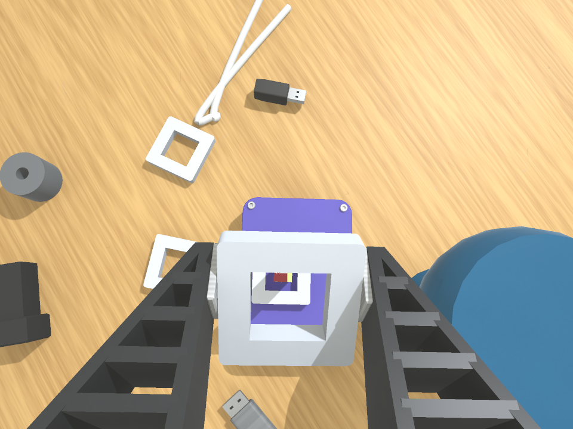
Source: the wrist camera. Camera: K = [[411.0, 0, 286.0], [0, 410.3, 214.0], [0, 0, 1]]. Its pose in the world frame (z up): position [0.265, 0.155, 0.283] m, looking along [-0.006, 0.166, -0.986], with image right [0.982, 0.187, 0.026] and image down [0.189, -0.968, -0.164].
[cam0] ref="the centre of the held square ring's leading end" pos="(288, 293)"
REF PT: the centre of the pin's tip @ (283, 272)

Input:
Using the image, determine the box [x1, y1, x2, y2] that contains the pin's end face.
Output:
[273, 263, 292, 282]

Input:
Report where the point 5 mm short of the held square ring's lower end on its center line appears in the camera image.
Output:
(289, 303)

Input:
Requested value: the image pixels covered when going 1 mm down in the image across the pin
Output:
2.1

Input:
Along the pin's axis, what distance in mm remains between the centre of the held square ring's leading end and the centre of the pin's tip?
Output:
Hard to tell when looking along the axis: about 74 to 95 mm. A look from the side would help.

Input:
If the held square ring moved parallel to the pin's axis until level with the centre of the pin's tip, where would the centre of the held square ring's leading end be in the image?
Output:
(282, 288)

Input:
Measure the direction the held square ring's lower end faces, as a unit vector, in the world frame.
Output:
[-0.11, 0.48, -0.87]

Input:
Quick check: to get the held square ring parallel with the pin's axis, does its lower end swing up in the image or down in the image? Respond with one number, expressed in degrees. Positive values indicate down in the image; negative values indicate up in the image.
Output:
29

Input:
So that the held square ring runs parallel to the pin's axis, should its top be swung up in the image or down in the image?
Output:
Up

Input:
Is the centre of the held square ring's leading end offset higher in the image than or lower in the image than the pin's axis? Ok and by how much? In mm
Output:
Lower, 7.5 mm

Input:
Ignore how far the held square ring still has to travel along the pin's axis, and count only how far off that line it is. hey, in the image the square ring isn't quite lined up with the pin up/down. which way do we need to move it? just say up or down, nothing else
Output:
up

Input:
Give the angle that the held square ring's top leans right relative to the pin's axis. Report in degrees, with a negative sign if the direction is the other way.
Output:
1

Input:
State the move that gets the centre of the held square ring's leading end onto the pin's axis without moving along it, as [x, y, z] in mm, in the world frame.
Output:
[-1.2, 7.4, 0.0]

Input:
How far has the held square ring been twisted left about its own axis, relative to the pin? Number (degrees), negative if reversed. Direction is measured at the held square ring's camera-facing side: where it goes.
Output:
0

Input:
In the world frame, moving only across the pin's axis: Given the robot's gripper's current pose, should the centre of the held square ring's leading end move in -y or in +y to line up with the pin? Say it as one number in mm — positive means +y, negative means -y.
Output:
7.4

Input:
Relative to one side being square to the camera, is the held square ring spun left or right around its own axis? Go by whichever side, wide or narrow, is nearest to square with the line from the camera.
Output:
Right
